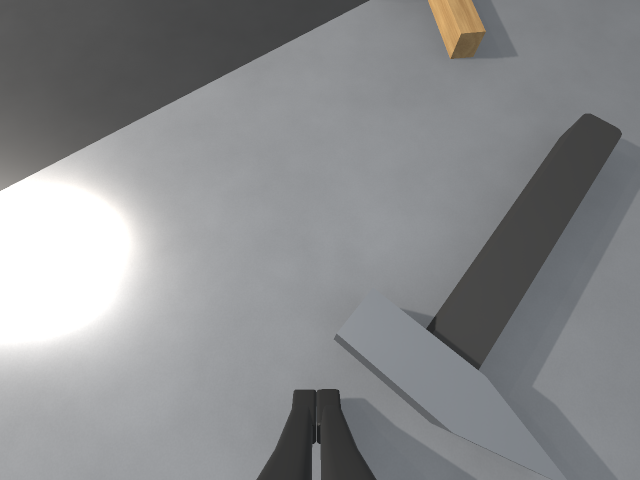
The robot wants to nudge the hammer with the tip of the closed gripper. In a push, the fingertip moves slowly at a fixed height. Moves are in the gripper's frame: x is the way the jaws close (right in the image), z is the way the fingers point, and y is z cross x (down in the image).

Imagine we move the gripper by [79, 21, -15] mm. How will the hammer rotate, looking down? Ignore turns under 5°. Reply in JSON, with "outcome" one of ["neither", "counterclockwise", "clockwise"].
{"outcome": "neither"}
